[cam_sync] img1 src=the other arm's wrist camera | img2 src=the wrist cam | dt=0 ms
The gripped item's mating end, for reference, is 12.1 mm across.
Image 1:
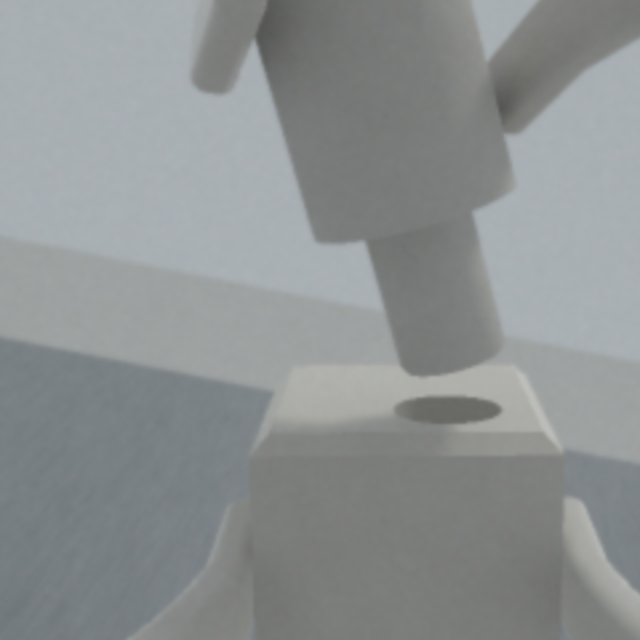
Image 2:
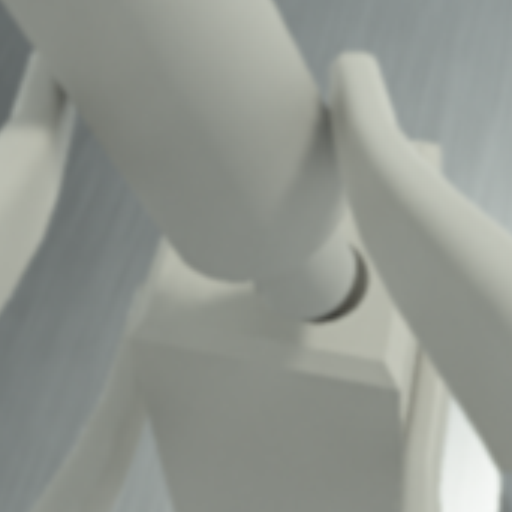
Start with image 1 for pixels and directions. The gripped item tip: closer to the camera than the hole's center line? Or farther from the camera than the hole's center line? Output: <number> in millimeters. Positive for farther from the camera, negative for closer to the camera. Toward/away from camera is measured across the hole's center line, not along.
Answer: -5.0
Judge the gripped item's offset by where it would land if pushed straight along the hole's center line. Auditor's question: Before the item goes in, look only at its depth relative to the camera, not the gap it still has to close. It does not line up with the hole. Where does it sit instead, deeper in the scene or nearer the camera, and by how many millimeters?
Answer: Nearer the camera, 5.0 mm
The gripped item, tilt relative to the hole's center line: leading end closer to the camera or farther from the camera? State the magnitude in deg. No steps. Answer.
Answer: 5 deg farther
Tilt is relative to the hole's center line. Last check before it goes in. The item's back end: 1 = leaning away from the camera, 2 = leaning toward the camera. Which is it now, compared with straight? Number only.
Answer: 2
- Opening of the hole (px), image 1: (447, 409)
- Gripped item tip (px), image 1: (453, 356)
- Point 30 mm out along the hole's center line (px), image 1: (448, 152)
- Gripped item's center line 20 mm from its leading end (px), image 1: (407, 185)
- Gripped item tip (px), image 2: (309, 276)
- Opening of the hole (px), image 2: (317, 277)
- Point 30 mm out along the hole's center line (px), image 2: (300, 120)
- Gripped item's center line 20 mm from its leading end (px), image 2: (249, 178)
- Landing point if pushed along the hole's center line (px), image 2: (313, 312)
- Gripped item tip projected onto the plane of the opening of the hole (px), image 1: (453, 420)
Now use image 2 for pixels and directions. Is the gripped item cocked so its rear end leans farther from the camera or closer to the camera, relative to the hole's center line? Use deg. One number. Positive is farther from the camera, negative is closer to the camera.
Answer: 0
